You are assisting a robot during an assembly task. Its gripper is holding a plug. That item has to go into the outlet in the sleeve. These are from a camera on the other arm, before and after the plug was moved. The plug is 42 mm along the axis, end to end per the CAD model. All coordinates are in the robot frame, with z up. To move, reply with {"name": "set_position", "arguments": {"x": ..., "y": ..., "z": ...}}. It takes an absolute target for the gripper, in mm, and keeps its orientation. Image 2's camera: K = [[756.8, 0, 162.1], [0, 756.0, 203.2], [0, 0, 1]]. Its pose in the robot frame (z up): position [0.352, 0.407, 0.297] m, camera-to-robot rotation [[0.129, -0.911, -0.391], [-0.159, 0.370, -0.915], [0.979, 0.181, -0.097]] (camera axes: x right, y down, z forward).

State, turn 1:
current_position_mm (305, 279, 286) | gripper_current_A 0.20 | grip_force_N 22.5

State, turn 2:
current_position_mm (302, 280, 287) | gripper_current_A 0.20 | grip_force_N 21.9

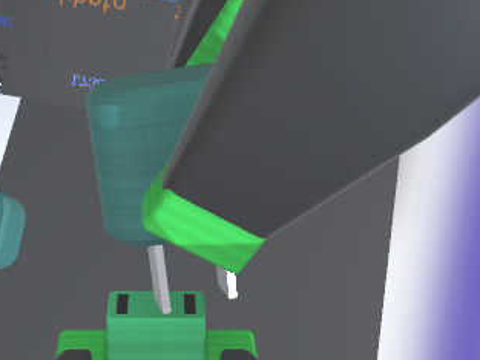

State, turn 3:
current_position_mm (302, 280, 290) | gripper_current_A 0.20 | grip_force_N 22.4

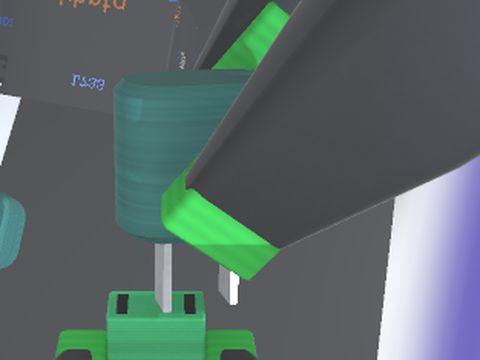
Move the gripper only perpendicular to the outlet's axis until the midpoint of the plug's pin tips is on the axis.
{"name": "set_position", "arguments": {"x": 301, "y": 281, "z": 283}}
